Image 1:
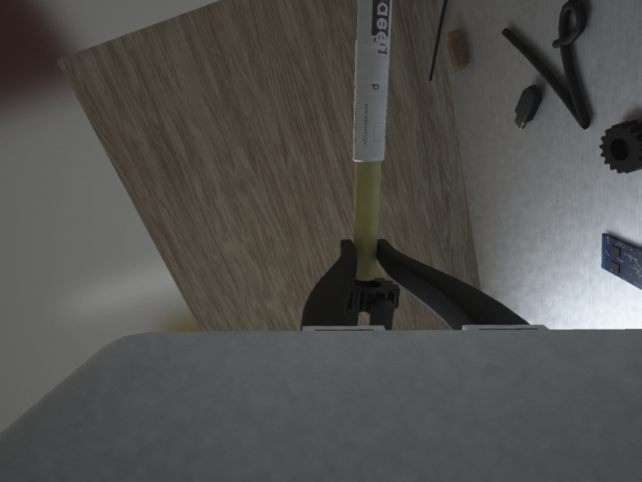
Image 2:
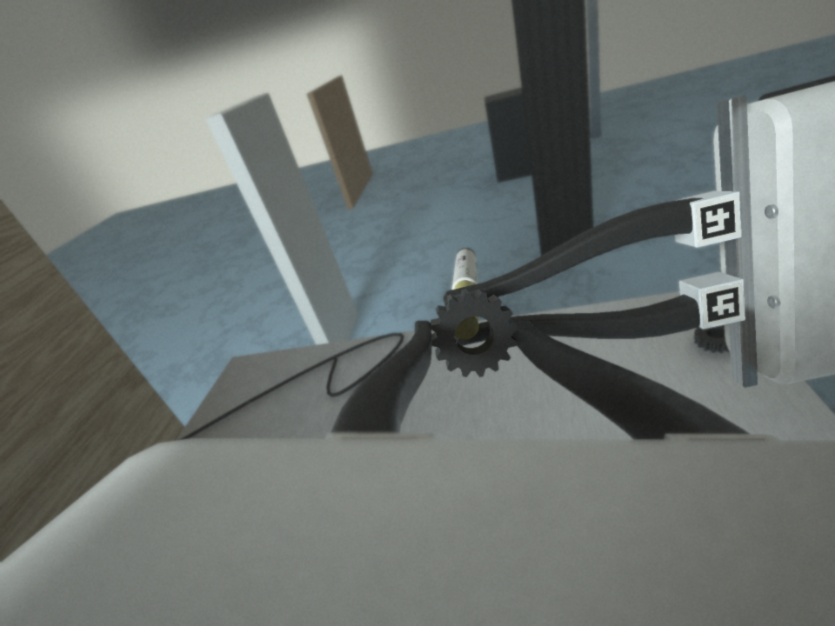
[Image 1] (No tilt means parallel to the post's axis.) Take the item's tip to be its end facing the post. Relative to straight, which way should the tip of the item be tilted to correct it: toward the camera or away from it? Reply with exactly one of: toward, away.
toward

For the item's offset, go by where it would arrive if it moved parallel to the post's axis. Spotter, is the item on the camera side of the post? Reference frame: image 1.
Yes

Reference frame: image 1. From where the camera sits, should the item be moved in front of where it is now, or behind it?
behind

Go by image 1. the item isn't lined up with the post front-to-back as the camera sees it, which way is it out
forward, toward the camera

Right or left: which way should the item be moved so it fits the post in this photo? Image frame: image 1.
left

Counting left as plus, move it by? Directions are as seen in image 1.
1 mm

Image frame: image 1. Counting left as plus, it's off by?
-1 mm

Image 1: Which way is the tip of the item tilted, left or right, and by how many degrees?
Right, 3 degrees
